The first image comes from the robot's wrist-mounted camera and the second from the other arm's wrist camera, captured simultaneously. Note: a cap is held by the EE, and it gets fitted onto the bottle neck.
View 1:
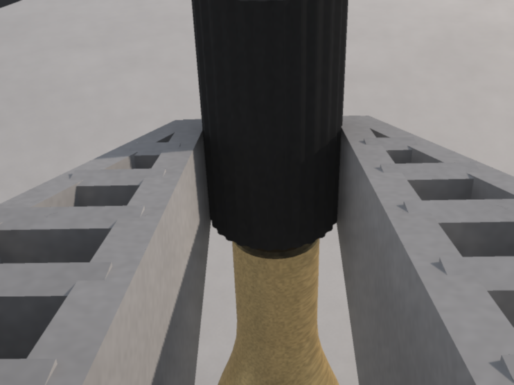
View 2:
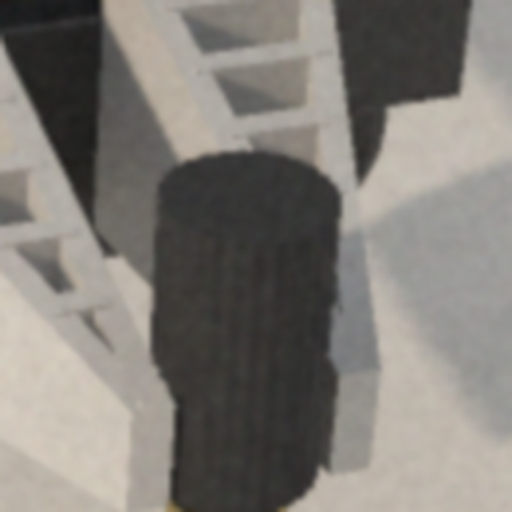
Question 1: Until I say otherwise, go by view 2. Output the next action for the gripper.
It's lined up and straight, so push it straight on.
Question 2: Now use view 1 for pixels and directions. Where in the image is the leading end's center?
[273, 212]
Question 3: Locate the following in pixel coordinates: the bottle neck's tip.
[275, 230]
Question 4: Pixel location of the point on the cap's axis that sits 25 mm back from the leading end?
[270, 21]
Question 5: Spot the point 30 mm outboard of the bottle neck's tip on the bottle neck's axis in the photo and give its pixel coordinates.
[271, 2]
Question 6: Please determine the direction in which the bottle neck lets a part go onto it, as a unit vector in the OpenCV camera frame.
[0.03, 0.86, 0.51]
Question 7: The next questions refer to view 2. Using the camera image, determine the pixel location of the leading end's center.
[231, 465]
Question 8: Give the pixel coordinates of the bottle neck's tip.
[227, 491]
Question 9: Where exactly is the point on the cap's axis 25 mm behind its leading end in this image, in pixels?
[246, 236]
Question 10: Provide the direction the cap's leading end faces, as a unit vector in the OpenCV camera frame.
[-0.02, 0.79, 0.61]
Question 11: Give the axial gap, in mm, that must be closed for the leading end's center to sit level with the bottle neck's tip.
2.9 mm
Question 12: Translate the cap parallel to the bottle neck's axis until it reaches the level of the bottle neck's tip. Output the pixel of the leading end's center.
[229, 491]
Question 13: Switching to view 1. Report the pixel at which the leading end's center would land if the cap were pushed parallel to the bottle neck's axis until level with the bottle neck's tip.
[274, 230]
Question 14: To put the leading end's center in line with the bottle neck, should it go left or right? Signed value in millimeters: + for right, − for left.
+0.2
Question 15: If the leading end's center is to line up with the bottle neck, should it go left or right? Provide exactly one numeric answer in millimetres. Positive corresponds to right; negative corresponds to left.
+0.2
